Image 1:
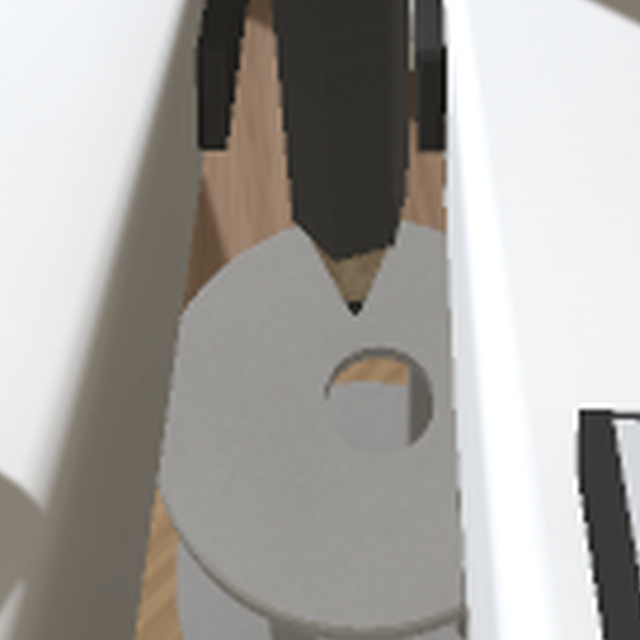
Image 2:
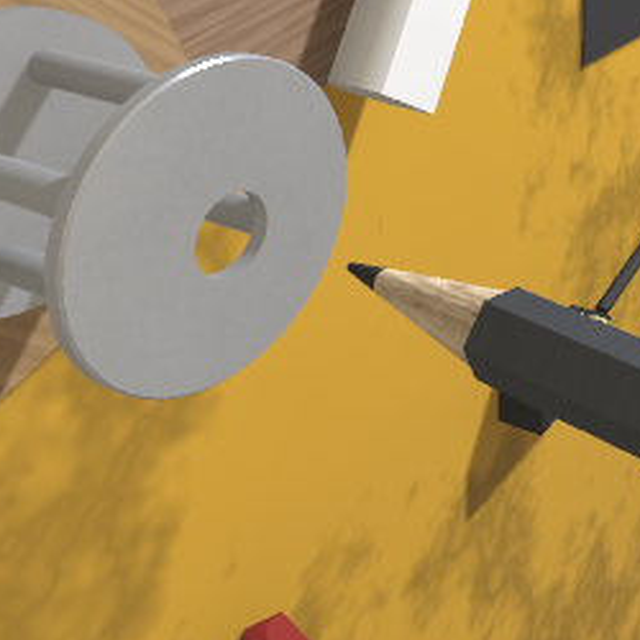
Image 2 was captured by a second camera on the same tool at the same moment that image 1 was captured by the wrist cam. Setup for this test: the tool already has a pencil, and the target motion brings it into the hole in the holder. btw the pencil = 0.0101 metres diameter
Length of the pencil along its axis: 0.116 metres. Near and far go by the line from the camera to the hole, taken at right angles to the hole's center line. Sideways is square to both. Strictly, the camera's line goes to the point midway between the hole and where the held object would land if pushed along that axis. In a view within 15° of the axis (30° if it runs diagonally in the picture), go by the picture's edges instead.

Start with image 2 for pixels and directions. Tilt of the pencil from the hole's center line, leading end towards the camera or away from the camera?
away
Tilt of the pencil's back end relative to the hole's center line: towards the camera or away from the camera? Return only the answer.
towards
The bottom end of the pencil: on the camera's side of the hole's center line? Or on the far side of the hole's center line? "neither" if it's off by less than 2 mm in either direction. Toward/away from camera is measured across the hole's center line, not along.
camera's side
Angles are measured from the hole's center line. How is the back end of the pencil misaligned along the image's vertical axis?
Tilted down
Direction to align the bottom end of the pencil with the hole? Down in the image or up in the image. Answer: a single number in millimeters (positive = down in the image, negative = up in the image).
0.5
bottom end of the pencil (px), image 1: (355, 309)
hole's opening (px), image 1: (379, 399)
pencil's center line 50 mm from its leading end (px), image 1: (343, 41)
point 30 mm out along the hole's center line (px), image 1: (378, 233)
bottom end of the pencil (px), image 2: (349, 266)
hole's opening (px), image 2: (232, 235)
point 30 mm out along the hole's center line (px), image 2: (432, 296)
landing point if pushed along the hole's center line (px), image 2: (219, 226)
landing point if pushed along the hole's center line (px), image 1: (357, 415)
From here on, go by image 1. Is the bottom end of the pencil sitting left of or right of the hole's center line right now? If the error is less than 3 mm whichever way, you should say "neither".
neither
